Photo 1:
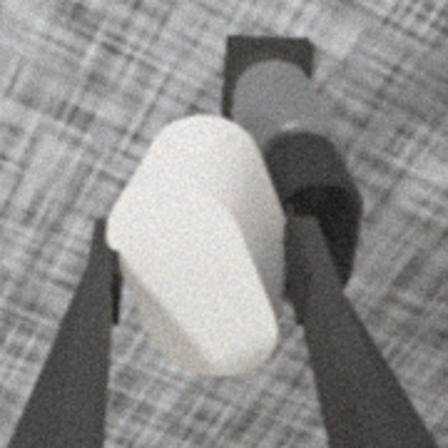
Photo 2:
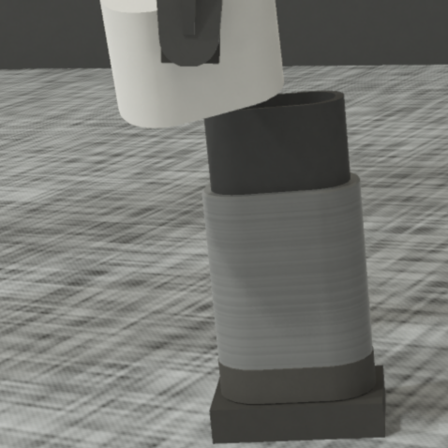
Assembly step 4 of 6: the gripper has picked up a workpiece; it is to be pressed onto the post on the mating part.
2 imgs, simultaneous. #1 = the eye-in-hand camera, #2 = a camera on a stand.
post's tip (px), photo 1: (315, 242)
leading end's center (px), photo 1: (219, 199)
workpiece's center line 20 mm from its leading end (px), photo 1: (203, 247)
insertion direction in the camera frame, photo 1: [0.00, -0.36, 0.93]
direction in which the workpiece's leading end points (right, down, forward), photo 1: [0.25, -0.33, 0.91]
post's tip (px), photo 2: (273, 100)
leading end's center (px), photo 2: (201, 96)
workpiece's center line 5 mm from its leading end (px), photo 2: (199, 79)
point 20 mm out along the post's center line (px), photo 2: (266, 30)
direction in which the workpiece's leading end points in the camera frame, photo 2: [0.15, 0.86, 0.48]
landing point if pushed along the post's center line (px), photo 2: (204, 123)
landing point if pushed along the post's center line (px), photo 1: (217, 183)
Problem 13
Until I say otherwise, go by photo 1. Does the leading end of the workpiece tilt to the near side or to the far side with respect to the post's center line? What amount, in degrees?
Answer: 5° to the far side
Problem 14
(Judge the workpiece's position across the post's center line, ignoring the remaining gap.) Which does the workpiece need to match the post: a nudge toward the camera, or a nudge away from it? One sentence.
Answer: It needs a nudge away from the camera.
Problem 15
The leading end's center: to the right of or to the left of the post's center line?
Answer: left
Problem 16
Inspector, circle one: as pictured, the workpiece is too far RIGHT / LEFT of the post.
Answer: Left
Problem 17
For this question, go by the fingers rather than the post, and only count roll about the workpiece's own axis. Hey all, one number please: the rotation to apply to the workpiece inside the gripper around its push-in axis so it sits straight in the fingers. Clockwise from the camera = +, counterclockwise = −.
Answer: 23°
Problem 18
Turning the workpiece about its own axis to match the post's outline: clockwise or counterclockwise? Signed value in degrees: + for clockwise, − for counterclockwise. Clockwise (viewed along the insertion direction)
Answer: 25
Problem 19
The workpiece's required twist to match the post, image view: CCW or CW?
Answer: CW
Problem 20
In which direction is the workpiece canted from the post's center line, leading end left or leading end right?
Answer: right
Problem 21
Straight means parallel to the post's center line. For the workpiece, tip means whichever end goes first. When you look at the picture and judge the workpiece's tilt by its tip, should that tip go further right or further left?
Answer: The tip should go further left.
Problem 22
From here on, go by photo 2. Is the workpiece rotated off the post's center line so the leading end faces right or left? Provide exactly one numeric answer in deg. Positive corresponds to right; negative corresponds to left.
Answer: 2
